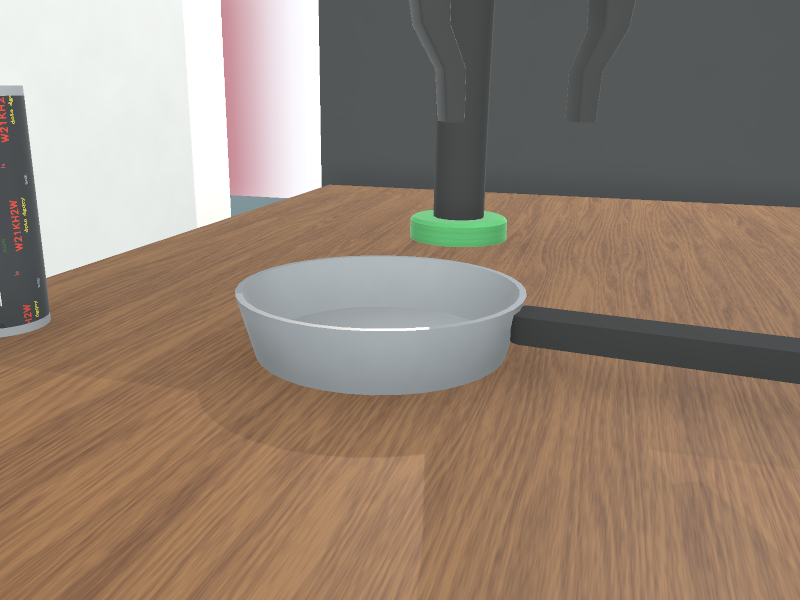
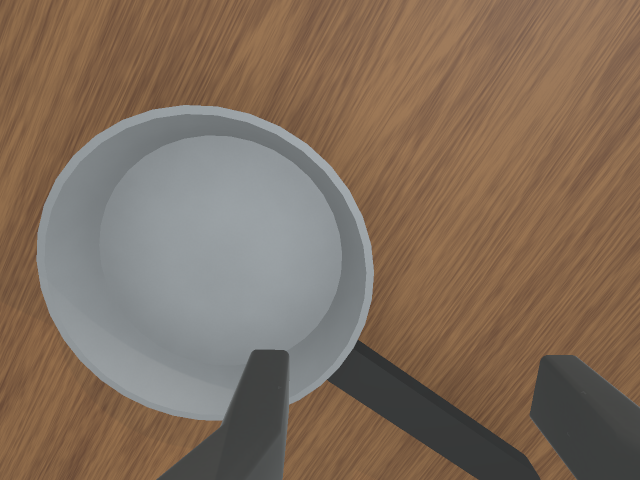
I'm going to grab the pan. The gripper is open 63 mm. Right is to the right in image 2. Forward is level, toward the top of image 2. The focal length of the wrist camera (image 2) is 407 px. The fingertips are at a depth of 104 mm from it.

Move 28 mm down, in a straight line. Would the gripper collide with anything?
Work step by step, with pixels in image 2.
Path of the gripper's tip: [412, 386] to [392, 332]
Height above the table: 119 mm to 91 mm
Nothing is in the way.
Answer: No.

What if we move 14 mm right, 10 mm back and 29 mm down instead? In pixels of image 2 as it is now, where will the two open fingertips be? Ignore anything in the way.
[336, 355] and [525, 358]

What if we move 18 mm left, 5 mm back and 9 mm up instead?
[209, 427] and [475, 431]

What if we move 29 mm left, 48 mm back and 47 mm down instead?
[226, 417] and [385, 420]

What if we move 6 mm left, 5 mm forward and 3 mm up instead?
[264, 374] and [519, 378]

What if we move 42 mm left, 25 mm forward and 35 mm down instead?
[161, 250] and [357, 254]

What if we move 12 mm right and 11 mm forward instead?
[335, 345] and [587, 349]

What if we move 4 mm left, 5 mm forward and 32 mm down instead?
[283, 311] and [474, 315]
